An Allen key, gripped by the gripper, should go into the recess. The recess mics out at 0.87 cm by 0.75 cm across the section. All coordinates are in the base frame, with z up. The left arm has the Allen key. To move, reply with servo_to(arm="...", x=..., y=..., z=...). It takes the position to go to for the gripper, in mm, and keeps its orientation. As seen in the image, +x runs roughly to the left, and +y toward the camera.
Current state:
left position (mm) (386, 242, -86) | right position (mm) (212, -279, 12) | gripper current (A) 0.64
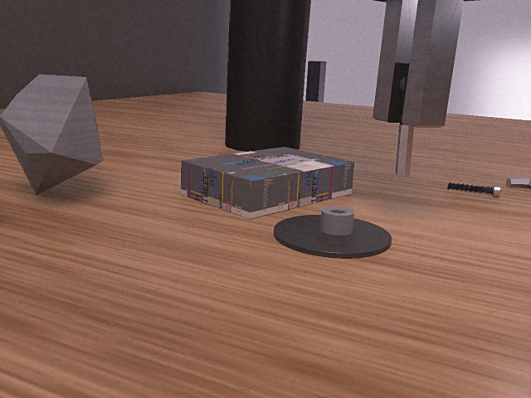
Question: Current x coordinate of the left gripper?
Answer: 386
